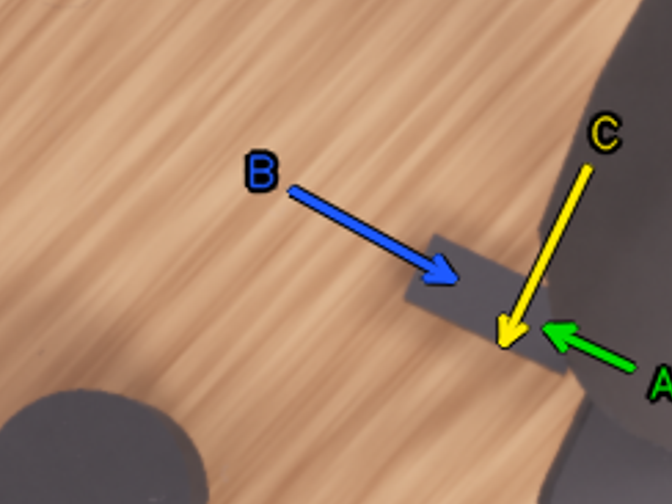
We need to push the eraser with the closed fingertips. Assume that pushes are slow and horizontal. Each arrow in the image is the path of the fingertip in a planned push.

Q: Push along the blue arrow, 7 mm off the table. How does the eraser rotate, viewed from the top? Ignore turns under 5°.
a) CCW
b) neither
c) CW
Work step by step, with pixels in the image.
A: The push goes from (293, 190) to (451, 278).
In the image, it goes mostly right.
The center of mass is at (499, 305).
The push's line passes through the center of mass.
Pushing right, through the center of mass, slides it with almost no turn.
Answer: b
